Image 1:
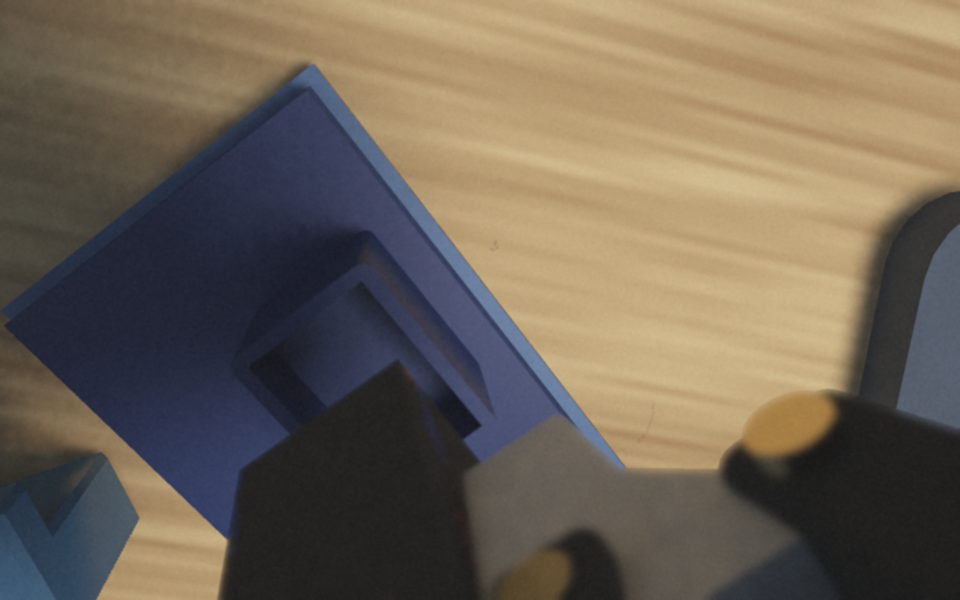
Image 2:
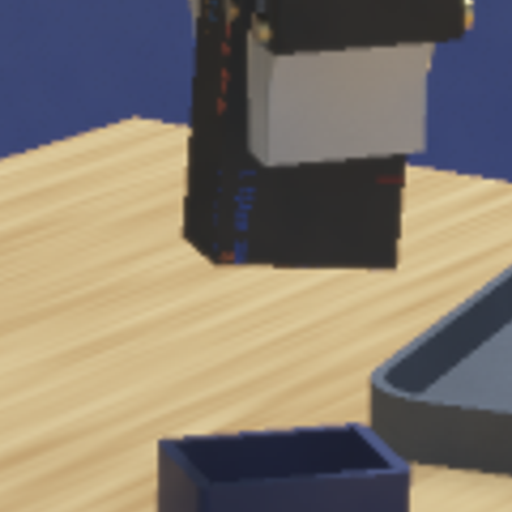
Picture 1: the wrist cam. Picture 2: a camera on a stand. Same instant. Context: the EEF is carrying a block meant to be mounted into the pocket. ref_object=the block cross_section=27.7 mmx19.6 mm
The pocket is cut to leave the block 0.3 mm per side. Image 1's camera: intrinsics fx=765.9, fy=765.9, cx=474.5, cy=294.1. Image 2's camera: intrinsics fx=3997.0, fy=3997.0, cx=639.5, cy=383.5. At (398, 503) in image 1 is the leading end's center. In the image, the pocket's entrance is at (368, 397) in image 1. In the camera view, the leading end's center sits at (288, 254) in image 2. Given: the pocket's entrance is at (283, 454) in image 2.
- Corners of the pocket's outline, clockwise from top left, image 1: (247, 367), (361, 281), (482, 425), (374, 503)
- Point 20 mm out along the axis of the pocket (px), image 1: (365, 467)
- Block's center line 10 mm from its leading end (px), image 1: (408, 563)
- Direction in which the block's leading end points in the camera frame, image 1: [-0.19, -0.32, 0.93]
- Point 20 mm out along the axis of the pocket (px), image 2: (285, 326)
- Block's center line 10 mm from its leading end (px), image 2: (293, 188)
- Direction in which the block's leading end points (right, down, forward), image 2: [-0.10, 0.97, 0.22]
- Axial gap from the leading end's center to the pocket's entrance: 30 mm
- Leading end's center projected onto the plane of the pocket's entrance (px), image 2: (285, 446)
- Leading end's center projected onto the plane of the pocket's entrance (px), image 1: (394, 389)

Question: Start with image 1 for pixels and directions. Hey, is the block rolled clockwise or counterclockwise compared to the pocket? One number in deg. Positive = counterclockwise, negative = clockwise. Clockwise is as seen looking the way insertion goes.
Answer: -2

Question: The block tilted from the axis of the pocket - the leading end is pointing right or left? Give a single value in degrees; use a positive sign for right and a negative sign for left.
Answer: -5

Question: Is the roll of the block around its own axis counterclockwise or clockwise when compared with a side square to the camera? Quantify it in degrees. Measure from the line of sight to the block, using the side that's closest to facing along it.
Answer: Counterclockwise, 27°

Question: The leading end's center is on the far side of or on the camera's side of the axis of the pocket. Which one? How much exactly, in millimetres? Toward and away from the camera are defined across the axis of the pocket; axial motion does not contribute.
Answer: Camera's side, 1 mm

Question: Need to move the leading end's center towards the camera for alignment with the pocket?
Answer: No

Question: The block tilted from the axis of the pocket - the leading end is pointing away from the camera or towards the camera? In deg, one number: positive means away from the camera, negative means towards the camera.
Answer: -2

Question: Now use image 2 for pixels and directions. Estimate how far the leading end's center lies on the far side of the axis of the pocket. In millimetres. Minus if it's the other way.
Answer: 4

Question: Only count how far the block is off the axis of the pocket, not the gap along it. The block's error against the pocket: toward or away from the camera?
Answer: Away

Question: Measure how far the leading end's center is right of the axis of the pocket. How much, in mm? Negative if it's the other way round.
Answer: 0

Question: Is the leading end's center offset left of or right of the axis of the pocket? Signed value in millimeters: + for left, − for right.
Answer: 0
